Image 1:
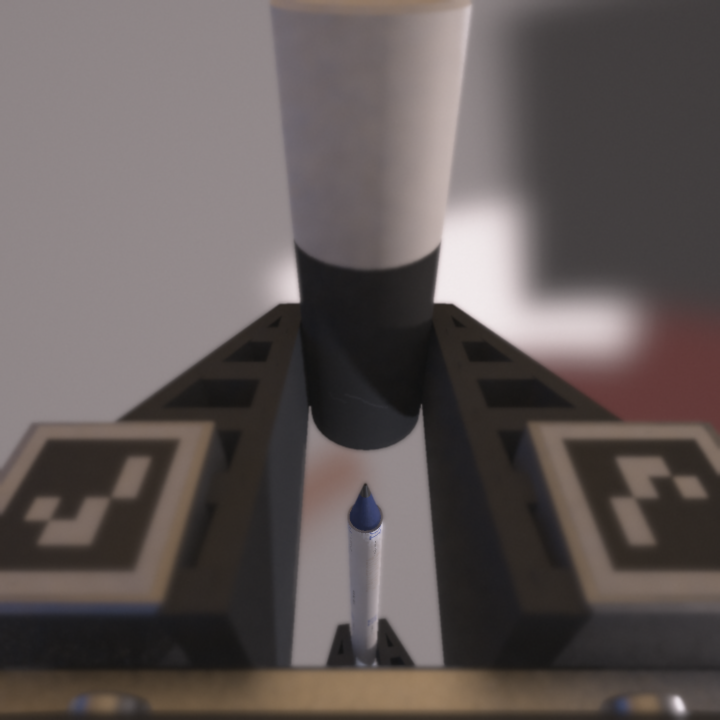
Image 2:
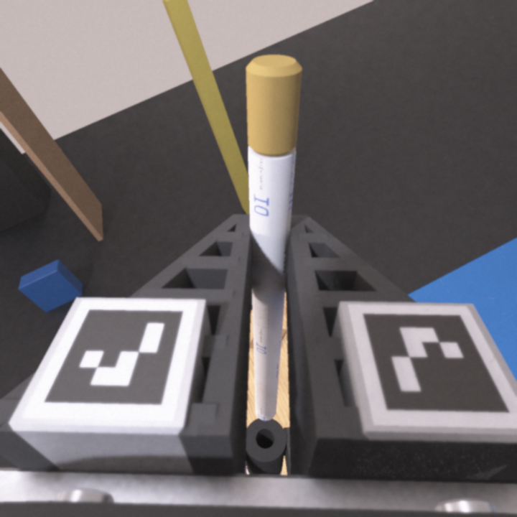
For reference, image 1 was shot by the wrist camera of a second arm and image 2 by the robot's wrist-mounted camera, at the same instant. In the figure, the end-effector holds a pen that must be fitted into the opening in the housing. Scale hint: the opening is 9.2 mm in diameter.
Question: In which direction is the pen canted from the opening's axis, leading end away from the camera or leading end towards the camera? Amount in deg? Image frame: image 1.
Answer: away, 1°

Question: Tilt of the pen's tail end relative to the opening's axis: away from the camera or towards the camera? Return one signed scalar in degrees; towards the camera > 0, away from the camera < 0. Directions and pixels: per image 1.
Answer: 1

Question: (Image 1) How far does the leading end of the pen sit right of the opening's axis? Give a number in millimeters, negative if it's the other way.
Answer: 0.2

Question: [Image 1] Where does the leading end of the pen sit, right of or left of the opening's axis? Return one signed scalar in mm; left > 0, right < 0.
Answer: -0.2

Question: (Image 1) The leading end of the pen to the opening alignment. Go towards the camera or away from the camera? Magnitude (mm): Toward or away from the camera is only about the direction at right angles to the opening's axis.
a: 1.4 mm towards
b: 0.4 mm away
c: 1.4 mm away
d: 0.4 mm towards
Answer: c

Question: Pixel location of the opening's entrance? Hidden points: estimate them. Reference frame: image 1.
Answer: (365, 406)

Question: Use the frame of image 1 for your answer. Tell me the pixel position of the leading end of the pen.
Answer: (365, 484)

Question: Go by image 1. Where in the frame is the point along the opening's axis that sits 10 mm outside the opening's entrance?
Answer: (365, 440)

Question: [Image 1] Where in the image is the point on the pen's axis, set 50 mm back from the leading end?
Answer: (364, 586)

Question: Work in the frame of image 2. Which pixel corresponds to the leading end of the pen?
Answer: (265, 422)

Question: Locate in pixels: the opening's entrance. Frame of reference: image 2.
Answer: (265, 438)

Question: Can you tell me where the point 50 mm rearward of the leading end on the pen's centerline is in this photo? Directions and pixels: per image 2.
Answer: (267, 363)

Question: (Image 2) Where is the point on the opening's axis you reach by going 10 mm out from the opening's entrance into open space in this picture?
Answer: (265, 430)

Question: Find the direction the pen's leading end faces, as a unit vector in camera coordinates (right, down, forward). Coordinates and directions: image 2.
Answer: [0.01, 0.72, 0.70]

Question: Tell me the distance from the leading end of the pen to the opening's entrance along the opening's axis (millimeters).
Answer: 23.1 mm

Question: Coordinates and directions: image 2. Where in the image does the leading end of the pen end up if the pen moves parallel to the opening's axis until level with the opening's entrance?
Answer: (265, 441)

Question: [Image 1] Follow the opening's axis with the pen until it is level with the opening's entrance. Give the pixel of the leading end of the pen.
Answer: (366, 412)

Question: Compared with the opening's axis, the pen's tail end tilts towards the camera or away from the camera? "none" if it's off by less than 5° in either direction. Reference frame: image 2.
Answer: none

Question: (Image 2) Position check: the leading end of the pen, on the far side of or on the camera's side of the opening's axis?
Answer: camera's side
